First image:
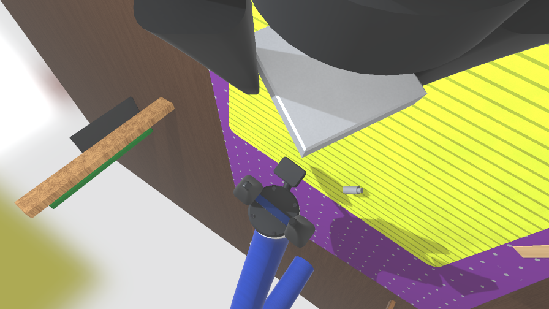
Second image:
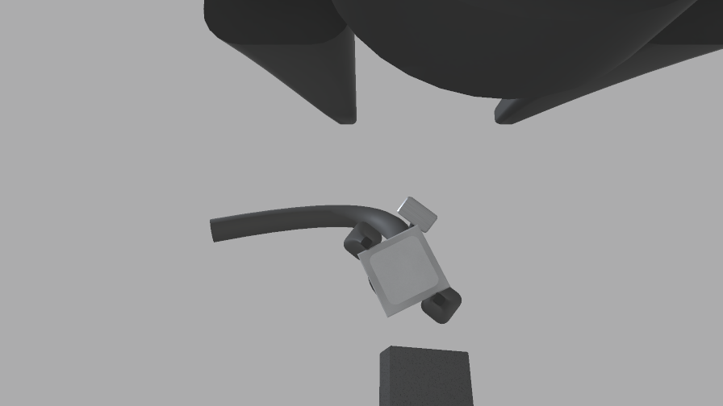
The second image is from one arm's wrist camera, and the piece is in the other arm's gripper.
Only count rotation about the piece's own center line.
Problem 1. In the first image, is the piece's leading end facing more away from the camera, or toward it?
Away
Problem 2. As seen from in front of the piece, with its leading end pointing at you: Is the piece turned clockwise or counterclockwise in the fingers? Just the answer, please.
Clockwise
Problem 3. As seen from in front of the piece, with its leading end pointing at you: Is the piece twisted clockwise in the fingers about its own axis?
Yes
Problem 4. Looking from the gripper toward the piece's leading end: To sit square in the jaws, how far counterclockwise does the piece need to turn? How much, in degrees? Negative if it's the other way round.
-25.8
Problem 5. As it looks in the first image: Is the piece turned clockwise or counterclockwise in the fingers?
Counterclockwise
